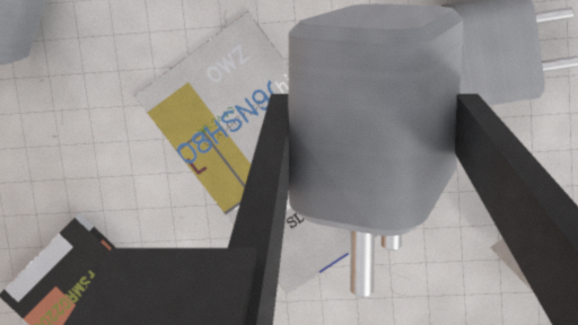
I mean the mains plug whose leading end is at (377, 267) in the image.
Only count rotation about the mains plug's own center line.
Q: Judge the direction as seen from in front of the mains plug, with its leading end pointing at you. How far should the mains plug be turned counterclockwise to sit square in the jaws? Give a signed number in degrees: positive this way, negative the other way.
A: -22
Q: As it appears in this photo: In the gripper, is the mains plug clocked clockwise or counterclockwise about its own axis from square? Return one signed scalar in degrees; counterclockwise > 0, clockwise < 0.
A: -22
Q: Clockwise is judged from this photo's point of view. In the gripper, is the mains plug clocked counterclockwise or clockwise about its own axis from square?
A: clockwise
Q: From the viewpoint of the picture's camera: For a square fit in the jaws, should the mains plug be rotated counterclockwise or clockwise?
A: counterclockwise
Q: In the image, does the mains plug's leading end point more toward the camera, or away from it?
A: away
